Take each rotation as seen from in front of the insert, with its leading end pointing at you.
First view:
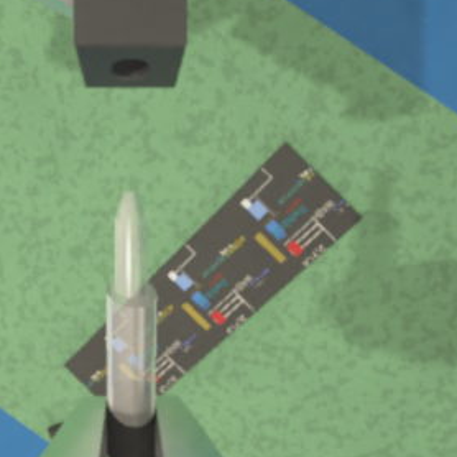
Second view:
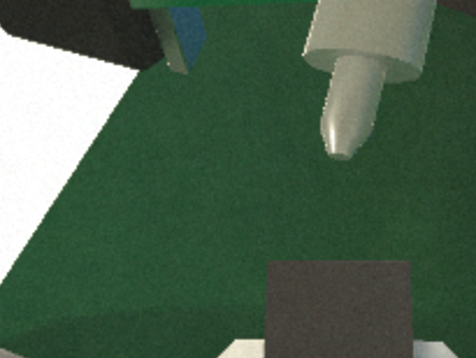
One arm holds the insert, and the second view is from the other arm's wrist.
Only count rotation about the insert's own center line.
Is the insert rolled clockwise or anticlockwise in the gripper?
Anticlockwise
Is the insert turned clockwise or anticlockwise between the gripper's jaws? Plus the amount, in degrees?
5° anticlockwise
